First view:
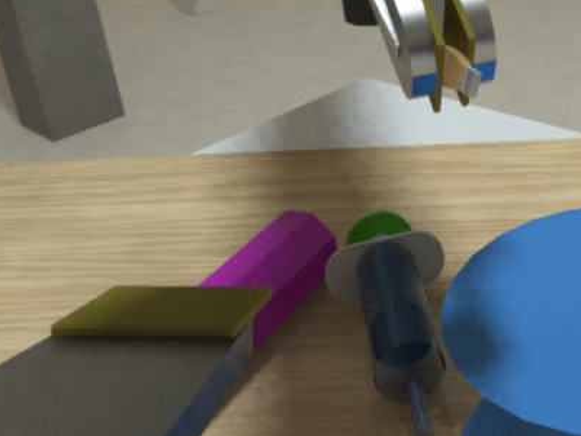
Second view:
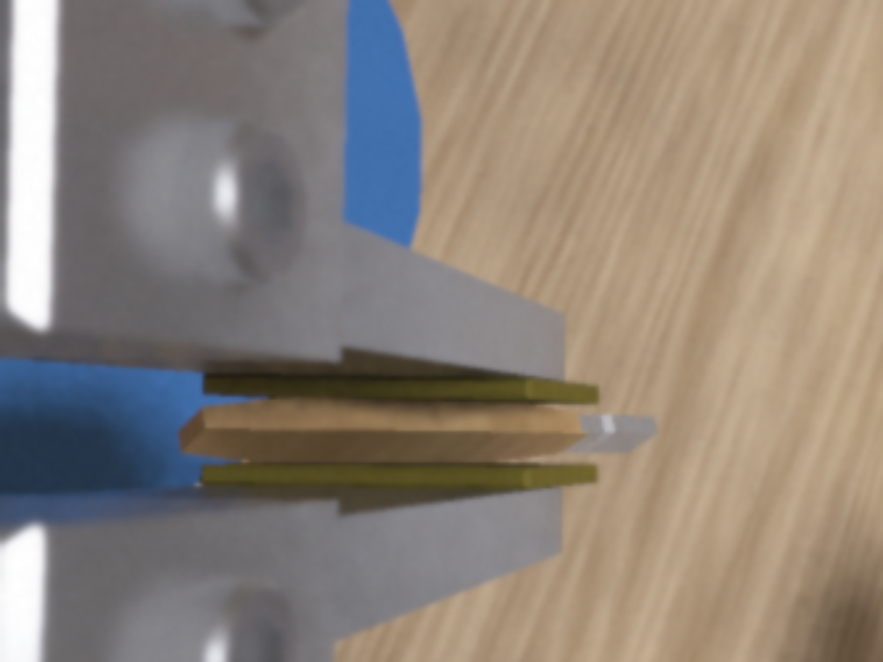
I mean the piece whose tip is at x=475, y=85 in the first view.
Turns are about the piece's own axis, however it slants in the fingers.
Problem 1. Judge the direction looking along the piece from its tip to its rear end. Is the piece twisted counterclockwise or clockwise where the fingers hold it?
Clockwise
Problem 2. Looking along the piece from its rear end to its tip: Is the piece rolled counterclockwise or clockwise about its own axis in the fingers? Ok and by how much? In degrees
Counterclockwise, 22°
